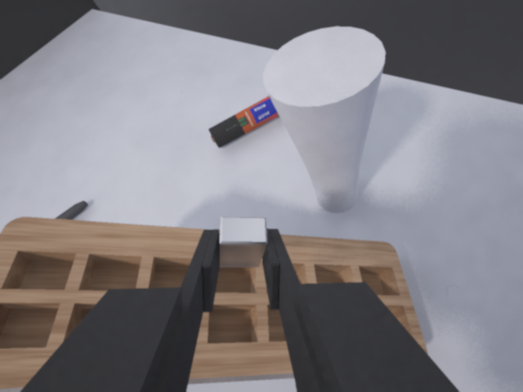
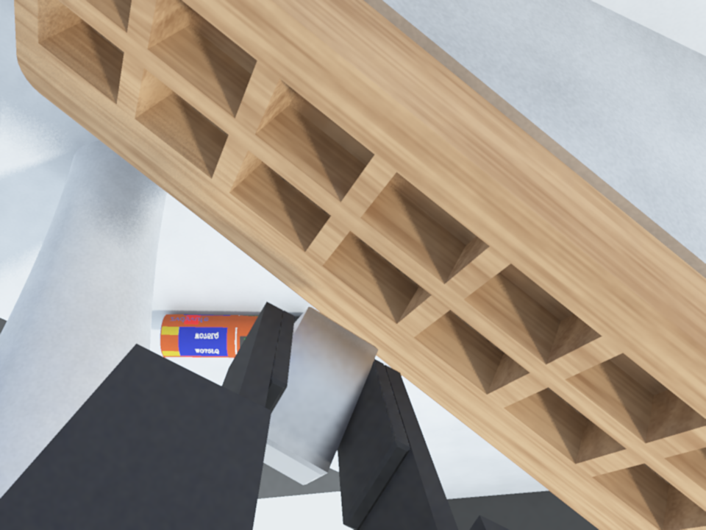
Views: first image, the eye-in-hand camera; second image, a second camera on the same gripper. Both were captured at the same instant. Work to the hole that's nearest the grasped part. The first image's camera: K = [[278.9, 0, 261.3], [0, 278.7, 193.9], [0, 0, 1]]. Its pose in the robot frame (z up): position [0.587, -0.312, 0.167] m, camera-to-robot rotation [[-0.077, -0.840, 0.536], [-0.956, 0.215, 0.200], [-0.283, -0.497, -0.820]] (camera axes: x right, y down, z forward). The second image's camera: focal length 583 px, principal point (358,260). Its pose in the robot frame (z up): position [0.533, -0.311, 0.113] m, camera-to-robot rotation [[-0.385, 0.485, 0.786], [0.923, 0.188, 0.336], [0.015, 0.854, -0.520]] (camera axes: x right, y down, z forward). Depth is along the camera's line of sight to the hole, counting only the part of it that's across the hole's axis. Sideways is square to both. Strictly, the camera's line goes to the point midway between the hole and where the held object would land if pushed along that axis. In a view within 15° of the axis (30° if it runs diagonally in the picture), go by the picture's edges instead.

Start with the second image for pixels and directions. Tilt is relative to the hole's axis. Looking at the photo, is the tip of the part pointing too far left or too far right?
It's pointing too far left.

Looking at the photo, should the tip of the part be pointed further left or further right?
It should be pointed further right.

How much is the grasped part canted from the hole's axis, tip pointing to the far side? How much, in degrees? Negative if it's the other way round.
-1

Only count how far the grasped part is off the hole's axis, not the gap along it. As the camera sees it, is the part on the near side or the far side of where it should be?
the far side

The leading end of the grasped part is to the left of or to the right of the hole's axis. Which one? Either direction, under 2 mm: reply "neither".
neither
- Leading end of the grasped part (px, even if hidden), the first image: (239,256)
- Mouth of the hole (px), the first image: (233,276)
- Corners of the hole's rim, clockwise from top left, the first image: (211,259), (255,261), (256,293), (210,292)
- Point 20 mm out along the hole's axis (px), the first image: (243,260)
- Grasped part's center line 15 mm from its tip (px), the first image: (241,241)
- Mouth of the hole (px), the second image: (374,279)
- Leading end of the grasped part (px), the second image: (335,335)
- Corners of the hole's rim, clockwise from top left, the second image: (350,230), (431,295), (396,324), (322,265)
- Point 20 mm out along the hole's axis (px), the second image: (323,356)
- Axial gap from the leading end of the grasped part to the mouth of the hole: 13 mm
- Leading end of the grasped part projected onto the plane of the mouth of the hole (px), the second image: (366,289)
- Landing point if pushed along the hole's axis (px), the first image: (233,266)

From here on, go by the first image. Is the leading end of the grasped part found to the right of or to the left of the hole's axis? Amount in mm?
2 mm left
